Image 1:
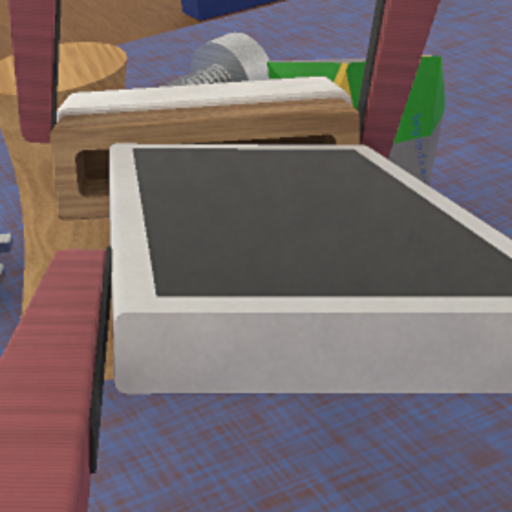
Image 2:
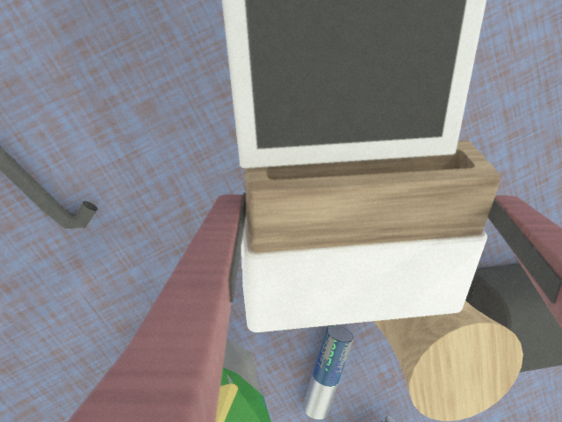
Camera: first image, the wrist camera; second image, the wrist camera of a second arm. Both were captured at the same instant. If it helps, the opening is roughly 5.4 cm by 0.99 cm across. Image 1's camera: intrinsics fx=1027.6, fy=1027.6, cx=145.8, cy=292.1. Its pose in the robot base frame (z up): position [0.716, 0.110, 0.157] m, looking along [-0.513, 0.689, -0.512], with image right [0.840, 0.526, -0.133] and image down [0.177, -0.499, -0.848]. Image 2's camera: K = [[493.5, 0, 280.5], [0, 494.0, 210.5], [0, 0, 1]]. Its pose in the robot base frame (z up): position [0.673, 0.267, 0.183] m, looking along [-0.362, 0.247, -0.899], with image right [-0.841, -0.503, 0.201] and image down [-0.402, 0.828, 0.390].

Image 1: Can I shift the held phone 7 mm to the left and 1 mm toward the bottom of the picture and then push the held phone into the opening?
No. Tilt the held phone's rear end 4° to the left, pivoting on its tip. Turn it 5° anticlockwise, as seen from its rear end. Then make that move, and slide it straight in.
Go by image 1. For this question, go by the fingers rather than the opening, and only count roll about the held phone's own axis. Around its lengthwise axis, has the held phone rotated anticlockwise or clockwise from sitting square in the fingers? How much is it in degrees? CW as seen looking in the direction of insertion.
0°
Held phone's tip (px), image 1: (239, 166)
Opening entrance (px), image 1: (205, 166)
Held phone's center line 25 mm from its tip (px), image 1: (257, 191)
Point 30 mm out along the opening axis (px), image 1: (211, 197)
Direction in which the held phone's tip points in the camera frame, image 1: [-0.04, -0.29, 0.95]
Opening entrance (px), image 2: (369, 163)
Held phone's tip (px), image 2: (346, 151)
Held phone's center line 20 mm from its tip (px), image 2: (349, 74)
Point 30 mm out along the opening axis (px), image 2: (387, 47)
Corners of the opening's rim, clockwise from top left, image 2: (263, 159), (460, 148), (477, 167), (267, 180)
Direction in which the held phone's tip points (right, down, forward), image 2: [0.04, 0.79, 0.61]
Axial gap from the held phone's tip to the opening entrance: 4 mm
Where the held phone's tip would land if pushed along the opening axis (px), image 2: (344, 165)
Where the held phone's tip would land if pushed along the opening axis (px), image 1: (238, 162)
